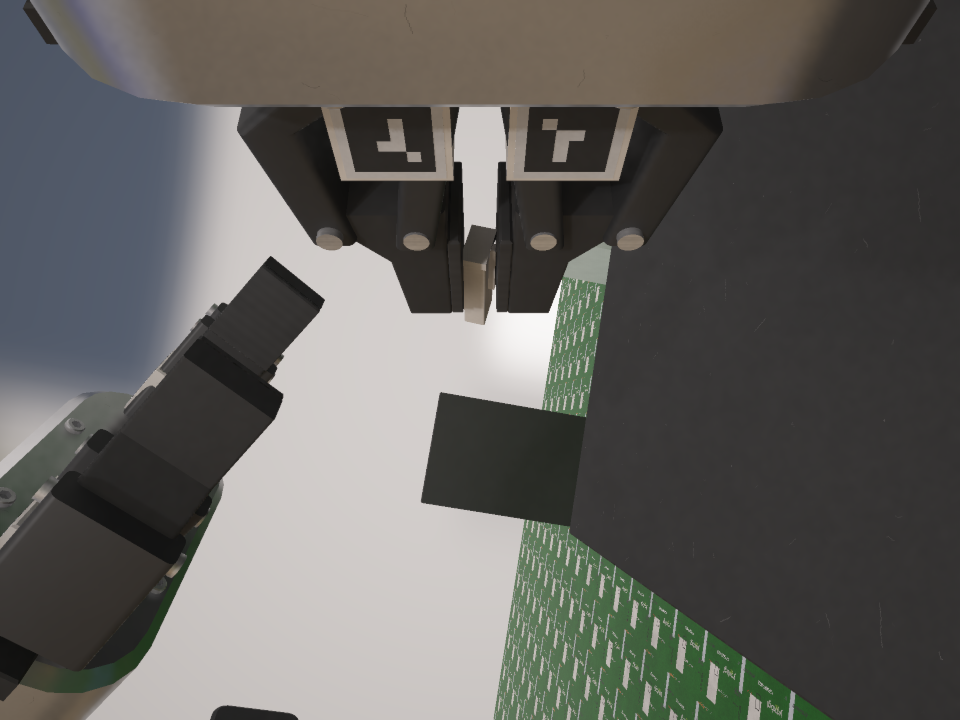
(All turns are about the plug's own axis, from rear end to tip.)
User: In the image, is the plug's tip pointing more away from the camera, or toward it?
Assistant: away

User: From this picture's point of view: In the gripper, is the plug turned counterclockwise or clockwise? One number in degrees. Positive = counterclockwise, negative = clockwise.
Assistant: -14
